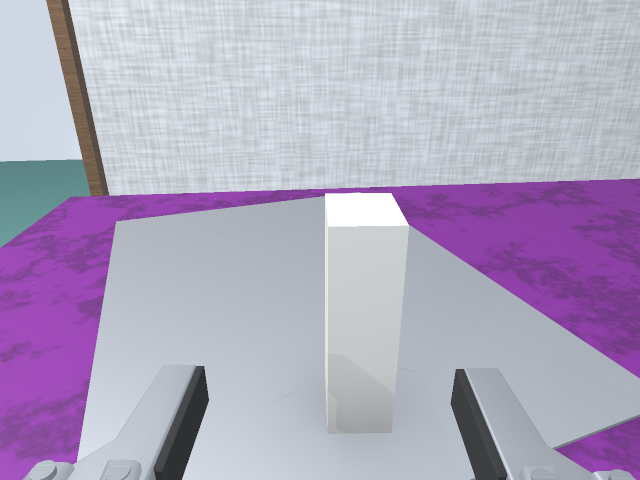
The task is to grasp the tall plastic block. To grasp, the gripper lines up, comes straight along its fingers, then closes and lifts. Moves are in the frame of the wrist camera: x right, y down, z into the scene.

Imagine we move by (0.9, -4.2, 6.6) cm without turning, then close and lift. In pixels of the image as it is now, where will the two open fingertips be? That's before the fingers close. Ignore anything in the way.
(268, 236) and (427, 236)

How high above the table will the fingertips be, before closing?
8.9 cm

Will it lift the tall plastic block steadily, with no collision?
Yes.

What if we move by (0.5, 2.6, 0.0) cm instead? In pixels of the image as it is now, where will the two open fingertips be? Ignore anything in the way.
(226, 475) and (471, 479)

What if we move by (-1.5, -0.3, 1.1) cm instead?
(167, 360) and (392, 363)

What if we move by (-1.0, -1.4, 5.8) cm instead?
(218, 303) and (384, 305)

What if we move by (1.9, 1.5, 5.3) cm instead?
(288, 376) and (458, 378)

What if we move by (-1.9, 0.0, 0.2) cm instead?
(140, 381) and (382, 383)

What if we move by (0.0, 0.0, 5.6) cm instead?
(242, 337) and (410, 339)

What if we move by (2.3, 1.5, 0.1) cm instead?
(289, 435) and (533, 439)
